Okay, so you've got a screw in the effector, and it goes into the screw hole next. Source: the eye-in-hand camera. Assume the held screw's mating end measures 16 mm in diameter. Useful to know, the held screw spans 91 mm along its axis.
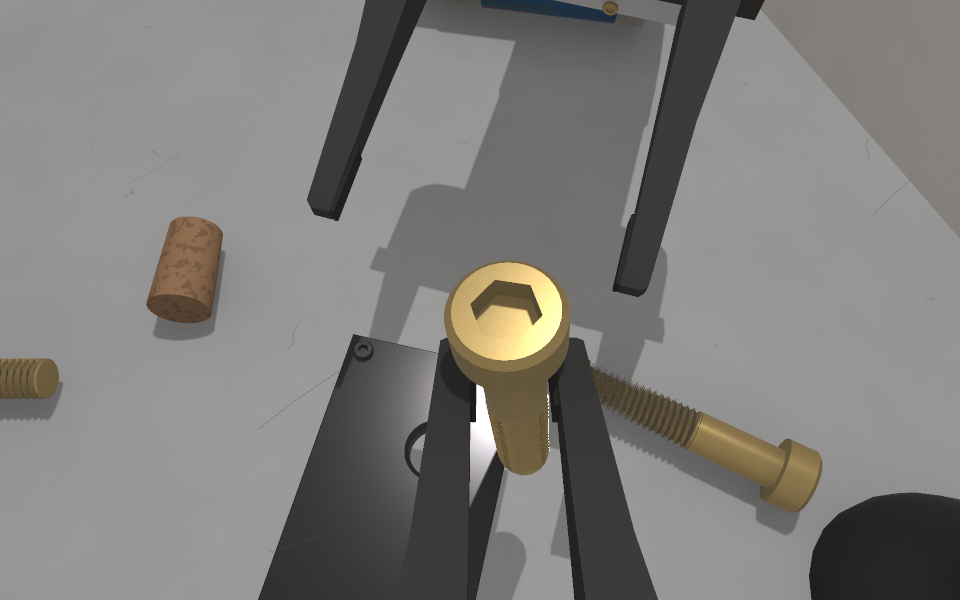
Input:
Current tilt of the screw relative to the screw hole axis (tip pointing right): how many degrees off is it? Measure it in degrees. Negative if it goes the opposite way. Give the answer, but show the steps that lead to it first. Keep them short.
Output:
Tip at (523, 450)
50 mm back along its center line: (515, 388)
If it were straight, that would be at (539, 389)
The difference has a component of 23.6 px left
At about 4.1 px/mm, that's 23.6 / 4.1 = 5.8 mm
Its upper end leans asin(5.8 / 50) = 7° that way, so its tip points right
Final answer: +7

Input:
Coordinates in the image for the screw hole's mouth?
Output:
(436, 450)

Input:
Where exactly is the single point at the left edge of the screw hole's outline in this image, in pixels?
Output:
(409, 448)

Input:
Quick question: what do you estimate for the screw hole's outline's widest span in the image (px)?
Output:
54

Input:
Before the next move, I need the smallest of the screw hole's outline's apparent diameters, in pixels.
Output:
52

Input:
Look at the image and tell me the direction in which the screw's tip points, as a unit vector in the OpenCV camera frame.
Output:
[0.09, 0.49, 0.87]

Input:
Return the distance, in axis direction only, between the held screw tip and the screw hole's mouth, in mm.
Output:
1.0
